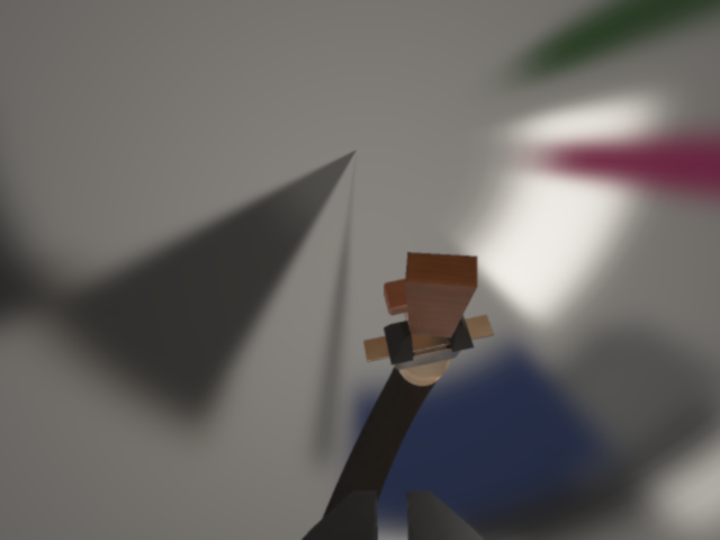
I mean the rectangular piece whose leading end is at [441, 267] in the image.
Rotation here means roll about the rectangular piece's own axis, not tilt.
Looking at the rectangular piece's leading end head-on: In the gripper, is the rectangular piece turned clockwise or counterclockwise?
Clockwise
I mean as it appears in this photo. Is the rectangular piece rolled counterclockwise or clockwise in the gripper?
Clockwise
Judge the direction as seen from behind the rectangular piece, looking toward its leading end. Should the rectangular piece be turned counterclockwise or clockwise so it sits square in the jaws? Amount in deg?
Clockwise, 18.1°
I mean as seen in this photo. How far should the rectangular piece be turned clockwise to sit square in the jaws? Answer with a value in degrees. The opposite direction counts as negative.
-18.1
